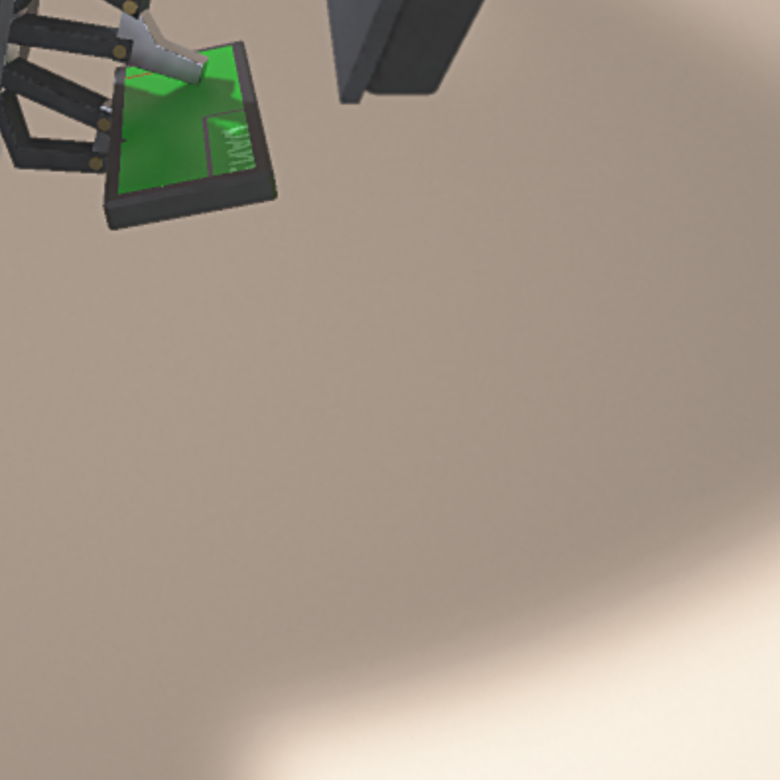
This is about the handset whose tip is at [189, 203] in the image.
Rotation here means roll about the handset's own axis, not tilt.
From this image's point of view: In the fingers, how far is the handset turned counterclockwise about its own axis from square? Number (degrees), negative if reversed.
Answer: 24
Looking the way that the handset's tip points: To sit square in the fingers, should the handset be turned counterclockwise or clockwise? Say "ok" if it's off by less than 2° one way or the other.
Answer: Counterclockwise
